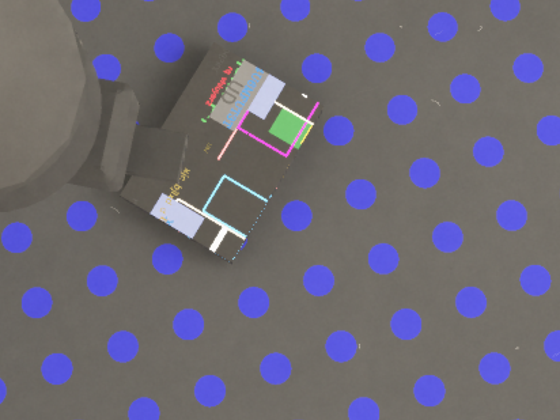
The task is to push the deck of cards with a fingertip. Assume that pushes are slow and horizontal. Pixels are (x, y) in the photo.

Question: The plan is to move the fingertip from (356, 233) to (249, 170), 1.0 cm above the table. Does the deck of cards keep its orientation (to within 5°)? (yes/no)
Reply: yes
